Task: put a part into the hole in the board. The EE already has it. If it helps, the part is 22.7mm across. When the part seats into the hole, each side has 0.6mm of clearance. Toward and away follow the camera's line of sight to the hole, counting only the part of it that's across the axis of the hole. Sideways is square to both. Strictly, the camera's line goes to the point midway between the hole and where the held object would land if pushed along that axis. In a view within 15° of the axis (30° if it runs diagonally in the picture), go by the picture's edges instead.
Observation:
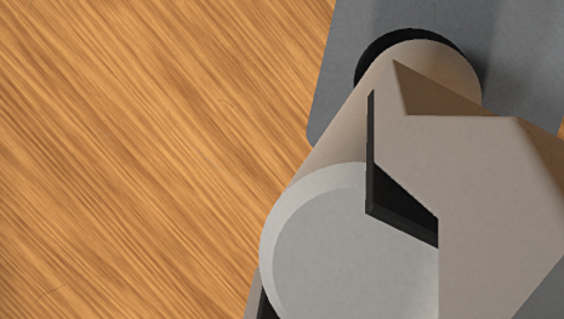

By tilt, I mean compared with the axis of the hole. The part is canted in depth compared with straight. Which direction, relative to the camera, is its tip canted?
Away from the camera
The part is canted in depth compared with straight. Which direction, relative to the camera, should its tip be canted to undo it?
Toward the camera
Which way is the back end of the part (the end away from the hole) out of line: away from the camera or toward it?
Toward it
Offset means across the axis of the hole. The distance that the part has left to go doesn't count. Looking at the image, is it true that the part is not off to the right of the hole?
No
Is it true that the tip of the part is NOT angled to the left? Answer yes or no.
no
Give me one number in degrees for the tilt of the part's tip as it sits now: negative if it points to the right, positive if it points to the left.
+2°
